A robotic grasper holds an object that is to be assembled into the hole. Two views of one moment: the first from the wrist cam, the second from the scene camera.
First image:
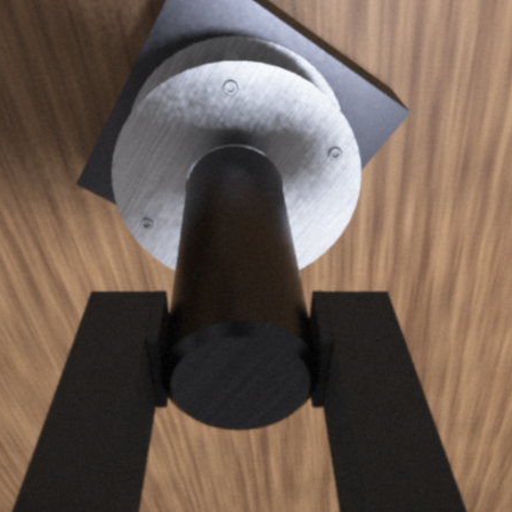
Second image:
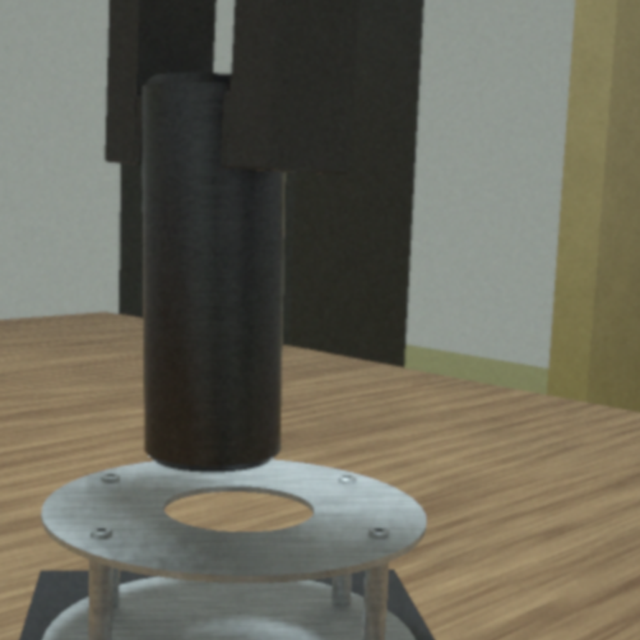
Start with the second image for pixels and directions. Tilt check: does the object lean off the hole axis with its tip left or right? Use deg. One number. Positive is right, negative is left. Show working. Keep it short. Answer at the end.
Tip at (212, 456)
50 mm back along its center line: (213, 231)
If it were straight, that would be at (218, 231)
The difference has a component of 5.0 px left
At about 4.65 px/mm, that's 5.0 / 4.65 = 1.1 mm
Its back end leans asin(1.1 / 50) = 1° that way, so its tip points right
Final answer: 1

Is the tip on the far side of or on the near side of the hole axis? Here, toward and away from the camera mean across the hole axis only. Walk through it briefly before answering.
The second image: tip at (212, 456), hole at (239, 507)
The first image: tip at (234, 188), hole at (234, 190)
Let g be the gap along the axis, d the offset away from the second image's camera, and s the offset to the right in the second image
s ≈ -6.3 mm
In the second image it looks 10.9 mm out along the axis: 0.95 g + 0.3 d = 10.9
In the first image it looks 0.0 mm across the axis (right is positive): 0.81 d - 0.59 s = 0.0
Solving: g = 12.9 mm, d = -4.6 mm
Final answer: Near side
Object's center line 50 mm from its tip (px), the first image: (237, 283)
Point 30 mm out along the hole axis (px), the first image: (234, 237)
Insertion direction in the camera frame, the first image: [-0.01, -0.60, 0.80]
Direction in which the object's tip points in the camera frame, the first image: [-0.02, -0.58, 0.81]
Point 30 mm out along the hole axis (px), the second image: (243, 378)
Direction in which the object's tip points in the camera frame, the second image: [-0.01, 0.99, 0.15]
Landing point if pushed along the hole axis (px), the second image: (211, 512)
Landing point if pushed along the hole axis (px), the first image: (234, 170)
